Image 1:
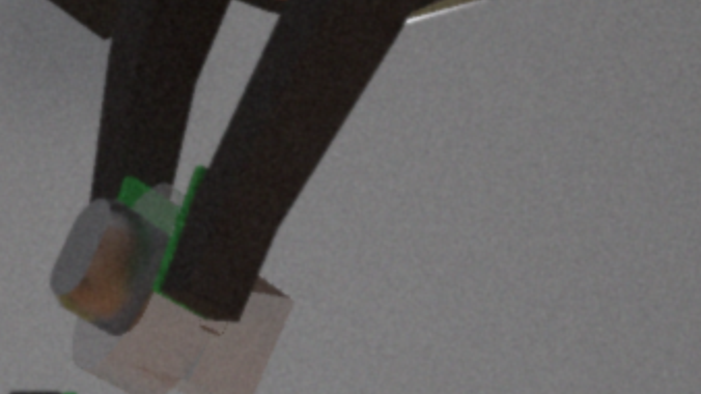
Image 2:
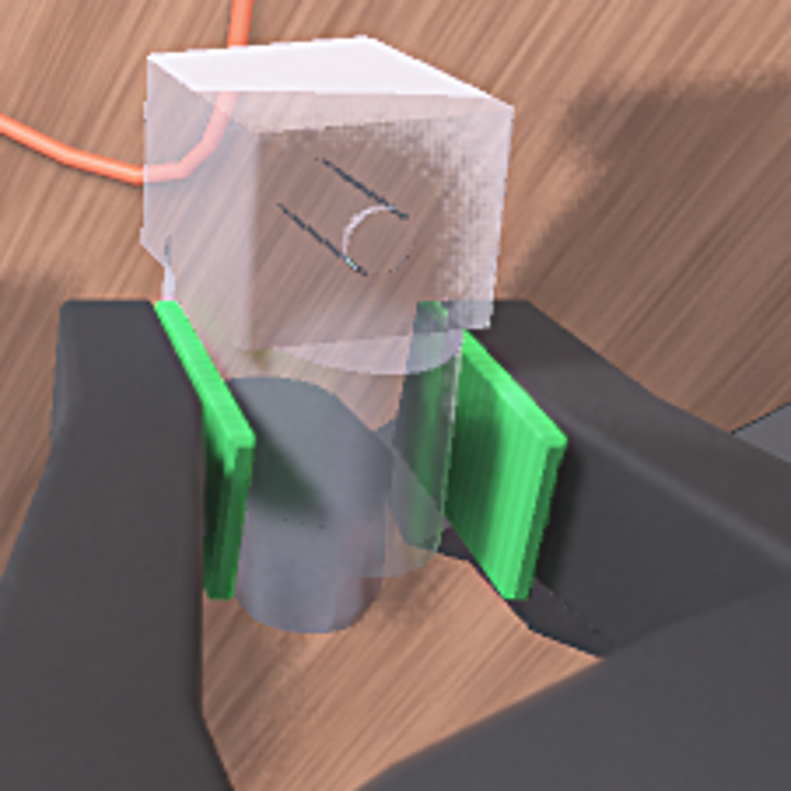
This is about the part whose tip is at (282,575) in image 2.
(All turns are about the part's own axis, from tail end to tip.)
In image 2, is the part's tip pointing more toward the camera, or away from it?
Away

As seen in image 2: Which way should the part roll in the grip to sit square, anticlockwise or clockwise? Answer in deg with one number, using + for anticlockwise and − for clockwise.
-5.3
